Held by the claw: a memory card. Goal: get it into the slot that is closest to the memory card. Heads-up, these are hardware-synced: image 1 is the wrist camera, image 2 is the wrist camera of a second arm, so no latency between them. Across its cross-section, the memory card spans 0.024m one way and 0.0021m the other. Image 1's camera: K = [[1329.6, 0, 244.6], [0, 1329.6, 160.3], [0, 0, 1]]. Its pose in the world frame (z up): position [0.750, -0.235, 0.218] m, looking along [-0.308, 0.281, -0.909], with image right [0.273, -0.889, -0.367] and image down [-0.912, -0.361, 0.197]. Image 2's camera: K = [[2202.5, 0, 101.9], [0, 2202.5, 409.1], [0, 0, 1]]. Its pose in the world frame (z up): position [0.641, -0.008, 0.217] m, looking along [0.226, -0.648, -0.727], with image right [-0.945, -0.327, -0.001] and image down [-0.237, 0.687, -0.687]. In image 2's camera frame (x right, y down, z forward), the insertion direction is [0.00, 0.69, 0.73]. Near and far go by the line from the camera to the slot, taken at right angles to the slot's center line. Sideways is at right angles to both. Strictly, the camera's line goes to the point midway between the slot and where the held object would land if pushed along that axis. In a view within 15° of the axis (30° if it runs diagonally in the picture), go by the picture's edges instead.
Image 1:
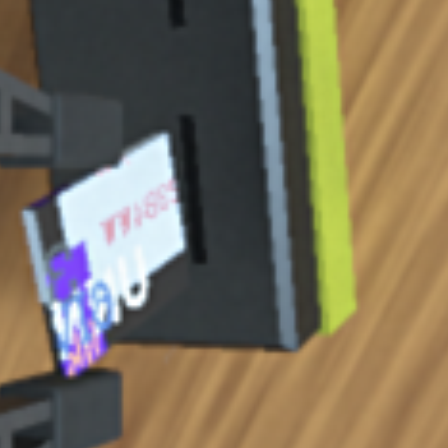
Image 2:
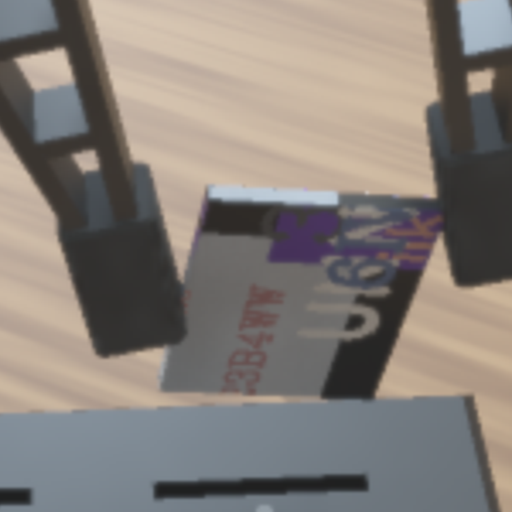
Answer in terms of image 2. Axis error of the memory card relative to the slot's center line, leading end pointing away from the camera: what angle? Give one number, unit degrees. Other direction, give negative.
6.6

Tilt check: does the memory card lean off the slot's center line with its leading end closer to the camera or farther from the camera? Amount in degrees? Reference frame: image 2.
farther, 6.6°

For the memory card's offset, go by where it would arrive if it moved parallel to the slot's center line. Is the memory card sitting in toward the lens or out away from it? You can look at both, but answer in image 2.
out

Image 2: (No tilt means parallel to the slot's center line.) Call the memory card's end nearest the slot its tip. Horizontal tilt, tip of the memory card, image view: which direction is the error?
Left

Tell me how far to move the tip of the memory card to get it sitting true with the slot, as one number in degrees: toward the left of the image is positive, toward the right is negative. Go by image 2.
-8.5°

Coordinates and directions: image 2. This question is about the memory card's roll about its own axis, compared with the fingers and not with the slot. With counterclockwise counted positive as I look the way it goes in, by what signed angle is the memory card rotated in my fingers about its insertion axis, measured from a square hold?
-2.3°

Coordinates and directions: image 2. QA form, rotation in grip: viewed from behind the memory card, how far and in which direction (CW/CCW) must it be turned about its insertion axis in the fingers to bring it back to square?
2.3° CCW

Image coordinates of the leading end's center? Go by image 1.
(173, 210)

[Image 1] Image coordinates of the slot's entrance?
(193, 190)

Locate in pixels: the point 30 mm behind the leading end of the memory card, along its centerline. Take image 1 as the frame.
(54, 290)

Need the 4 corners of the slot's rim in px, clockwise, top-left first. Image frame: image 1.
(178, 114), (193, 114), (207, 264), (192, 264)

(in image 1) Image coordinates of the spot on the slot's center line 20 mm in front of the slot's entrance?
(137, 220)

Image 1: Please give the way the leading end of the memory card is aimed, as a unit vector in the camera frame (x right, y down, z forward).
[0.48, -0.32, 0.82]

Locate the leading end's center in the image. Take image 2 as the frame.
(265, 389)

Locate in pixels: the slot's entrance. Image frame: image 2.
(260, 486)

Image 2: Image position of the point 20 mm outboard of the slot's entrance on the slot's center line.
(270, 362)

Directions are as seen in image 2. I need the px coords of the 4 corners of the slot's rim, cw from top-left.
(152, 482), (366, 473), (369, 490), (154, 499)

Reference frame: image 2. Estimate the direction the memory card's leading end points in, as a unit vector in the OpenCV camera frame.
[-0.13, 0.58, 0.80]

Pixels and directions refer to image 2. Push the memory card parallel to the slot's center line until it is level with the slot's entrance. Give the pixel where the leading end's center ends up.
(259, 469)

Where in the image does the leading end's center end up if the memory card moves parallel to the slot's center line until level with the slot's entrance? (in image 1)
(207, 190)

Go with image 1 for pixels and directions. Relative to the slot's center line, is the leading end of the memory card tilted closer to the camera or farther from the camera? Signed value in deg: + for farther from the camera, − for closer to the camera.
-10.3

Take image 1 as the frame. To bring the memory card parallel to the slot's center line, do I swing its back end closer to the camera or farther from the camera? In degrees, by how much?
closer, 10.3°
